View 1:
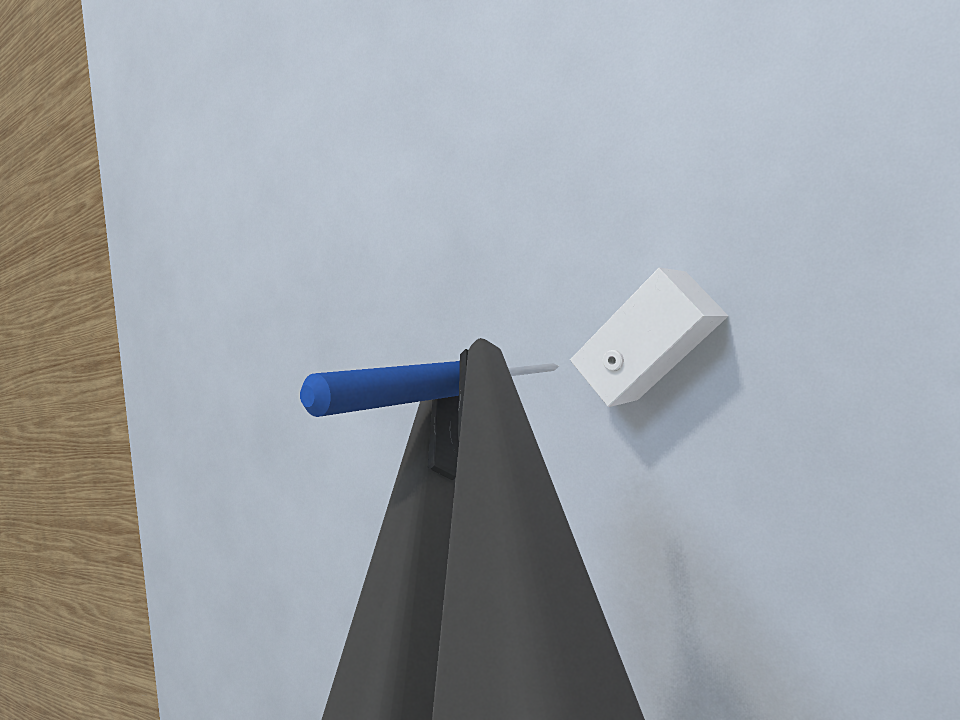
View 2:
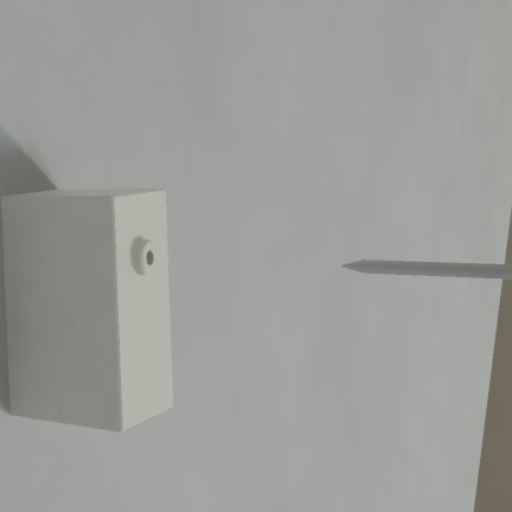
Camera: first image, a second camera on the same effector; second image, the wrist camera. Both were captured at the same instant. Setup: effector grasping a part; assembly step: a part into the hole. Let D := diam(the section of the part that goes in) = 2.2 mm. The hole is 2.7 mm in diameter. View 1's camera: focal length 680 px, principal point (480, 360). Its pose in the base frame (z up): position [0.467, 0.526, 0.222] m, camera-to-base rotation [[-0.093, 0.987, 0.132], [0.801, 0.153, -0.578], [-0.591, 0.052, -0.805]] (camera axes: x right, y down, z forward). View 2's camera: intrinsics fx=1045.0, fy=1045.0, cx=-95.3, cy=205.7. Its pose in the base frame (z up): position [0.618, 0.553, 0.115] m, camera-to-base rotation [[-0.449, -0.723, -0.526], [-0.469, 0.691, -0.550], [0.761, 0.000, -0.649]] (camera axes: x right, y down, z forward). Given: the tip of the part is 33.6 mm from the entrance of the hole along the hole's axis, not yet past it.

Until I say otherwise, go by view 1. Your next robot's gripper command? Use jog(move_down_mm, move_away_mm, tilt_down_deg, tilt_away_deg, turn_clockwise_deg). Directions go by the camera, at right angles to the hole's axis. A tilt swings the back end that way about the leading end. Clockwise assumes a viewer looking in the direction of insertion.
jog(0.2, 0.1, 0, 0, 0)
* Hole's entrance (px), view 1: (611, 360)
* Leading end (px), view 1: (558, 366)
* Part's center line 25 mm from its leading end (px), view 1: (507, 372)
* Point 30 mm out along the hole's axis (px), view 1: (564, 366)
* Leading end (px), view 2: (342, 265)
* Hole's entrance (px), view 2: (150, 257)
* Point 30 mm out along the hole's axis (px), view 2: (318, 263)
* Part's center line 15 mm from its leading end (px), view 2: (444, 269)
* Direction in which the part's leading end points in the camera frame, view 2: [-0.76, 0.00, 0.65]
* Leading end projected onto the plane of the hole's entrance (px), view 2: (150, 258)
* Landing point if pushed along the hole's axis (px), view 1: (611, 359)
